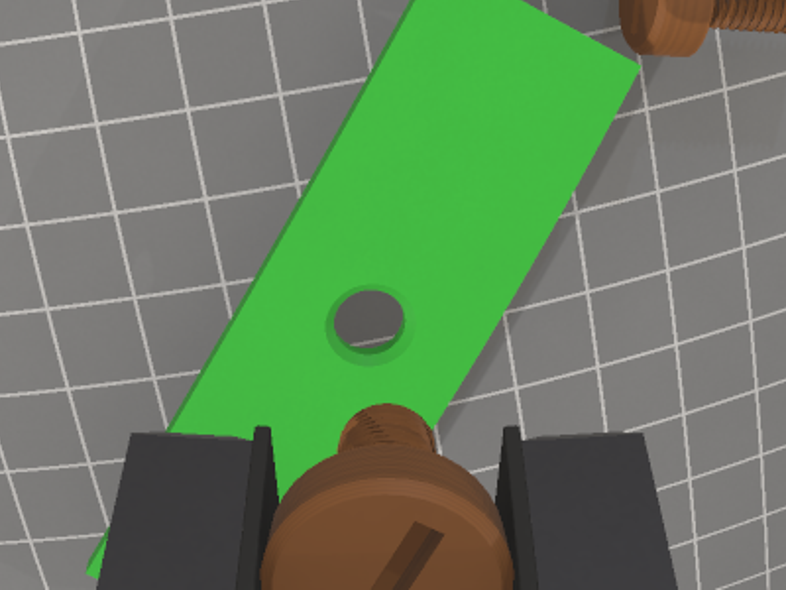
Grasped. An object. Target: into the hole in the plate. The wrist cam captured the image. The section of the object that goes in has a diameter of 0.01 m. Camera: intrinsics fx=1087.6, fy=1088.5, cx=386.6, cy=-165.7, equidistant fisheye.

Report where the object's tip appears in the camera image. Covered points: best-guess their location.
[386, 444]
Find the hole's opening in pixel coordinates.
[370, 326]
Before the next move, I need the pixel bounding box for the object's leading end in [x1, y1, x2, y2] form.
[340, 402, 432, 485]
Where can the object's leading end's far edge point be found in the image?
[398, 484]
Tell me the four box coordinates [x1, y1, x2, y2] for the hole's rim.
[334, 293, 406, 358]
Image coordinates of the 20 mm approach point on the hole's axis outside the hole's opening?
[390, 382]
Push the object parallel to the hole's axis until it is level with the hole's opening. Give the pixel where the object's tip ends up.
[345, 303]
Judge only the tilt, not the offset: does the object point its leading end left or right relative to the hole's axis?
right
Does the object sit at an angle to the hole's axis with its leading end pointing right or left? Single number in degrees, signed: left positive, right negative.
-5
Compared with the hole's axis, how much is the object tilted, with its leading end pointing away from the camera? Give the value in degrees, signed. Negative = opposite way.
9
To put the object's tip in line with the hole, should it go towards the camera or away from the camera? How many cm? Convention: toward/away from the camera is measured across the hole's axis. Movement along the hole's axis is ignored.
away, 0.44 cm
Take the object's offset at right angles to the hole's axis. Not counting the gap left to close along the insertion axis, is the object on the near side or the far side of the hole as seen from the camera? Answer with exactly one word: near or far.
near
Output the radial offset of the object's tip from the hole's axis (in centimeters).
0.51 cm
